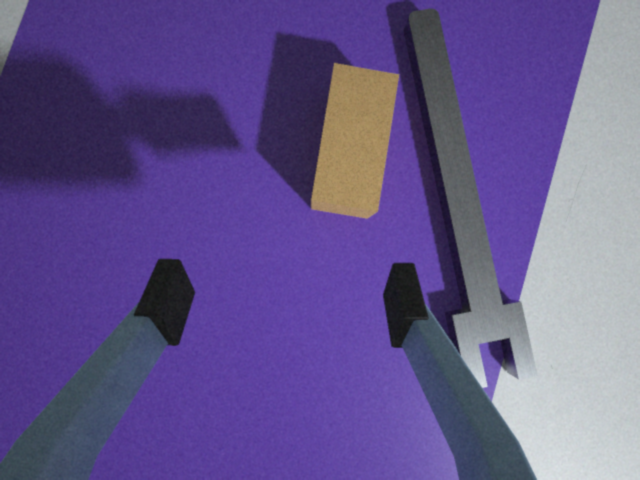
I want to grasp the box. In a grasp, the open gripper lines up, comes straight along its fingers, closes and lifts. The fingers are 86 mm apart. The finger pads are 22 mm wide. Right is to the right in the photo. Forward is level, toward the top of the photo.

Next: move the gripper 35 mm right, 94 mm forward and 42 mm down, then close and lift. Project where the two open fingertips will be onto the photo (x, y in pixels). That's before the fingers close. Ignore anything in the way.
[280, 109] and [426, 113]

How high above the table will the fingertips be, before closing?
50 mm

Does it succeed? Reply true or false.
false

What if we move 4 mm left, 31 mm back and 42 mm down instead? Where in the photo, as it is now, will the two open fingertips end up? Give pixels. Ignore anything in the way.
[210, 327] and [363, 329]

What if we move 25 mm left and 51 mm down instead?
[179, 271] and [325, 273]

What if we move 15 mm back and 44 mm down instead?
[218, 298] and [369, 300]

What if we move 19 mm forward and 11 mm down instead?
[198, 234] and [381, 237]

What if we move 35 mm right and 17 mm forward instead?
[271, 238] and [465, 241]

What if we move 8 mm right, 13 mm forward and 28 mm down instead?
[225, 248] and [389, 251]

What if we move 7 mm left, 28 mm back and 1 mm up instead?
[170, 342] and [372, 344]

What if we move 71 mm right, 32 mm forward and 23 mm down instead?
[345, 211] and [509, 214]
